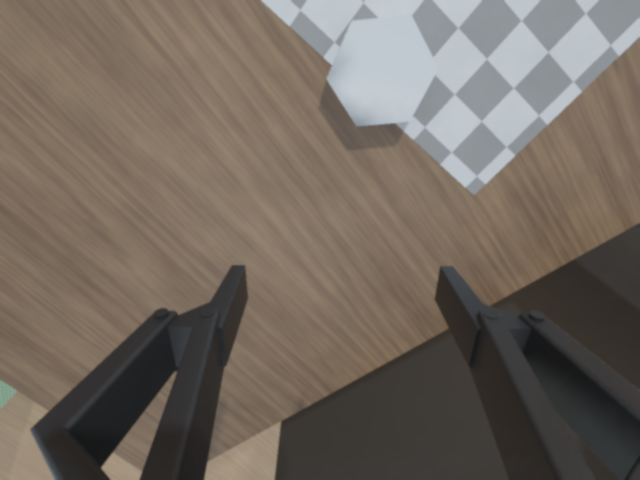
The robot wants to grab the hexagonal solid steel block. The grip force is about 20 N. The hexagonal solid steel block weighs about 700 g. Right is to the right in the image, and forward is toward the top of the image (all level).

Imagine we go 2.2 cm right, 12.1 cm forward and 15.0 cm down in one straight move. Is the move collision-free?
Yes.
